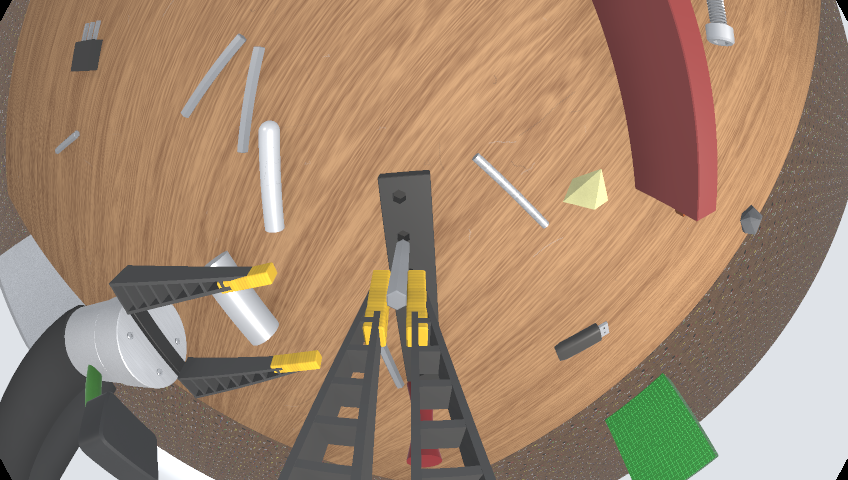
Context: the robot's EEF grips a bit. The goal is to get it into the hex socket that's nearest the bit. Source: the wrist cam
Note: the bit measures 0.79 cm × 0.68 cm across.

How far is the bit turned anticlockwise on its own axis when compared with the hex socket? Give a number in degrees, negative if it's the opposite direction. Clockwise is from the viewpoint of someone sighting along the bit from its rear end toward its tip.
-5
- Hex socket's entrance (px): (403, 236)
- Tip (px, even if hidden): (403, 246)

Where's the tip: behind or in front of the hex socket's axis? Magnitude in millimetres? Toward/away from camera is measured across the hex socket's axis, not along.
Behind, 1.8 mm

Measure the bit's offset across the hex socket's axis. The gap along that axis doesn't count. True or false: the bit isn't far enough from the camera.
False
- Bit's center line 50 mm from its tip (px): (398, 285)
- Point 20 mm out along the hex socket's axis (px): (401, 253)

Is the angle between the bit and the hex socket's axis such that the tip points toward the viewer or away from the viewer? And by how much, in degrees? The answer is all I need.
Away, 9°

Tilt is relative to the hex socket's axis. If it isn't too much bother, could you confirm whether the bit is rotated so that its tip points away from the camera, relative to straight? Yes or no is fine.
Yes
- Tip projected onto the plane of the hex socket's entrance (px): (403, 239)
